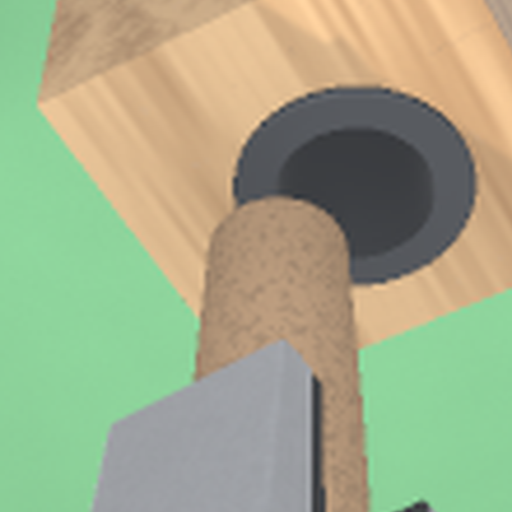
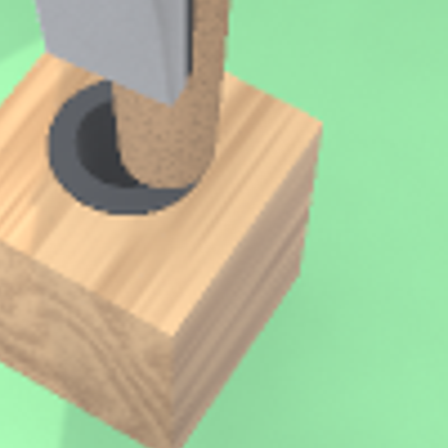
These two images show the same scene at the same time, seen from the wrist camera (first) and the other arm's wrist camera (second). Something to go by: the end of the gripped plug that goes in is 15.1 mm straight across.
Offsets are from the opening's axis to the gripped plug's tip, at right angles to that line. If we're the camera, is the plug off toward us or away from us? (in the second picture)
toward us
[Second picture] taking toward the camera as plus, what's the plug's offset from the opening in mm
+6 mm
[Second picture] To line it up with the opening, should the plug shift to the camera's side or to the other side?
the other side
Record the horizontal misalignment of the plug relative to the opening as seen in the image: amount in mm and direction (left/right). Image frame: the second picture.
6 mm right
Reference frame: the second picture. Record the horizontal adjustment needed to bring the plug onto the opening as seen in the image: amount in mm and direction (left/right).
6 mm left
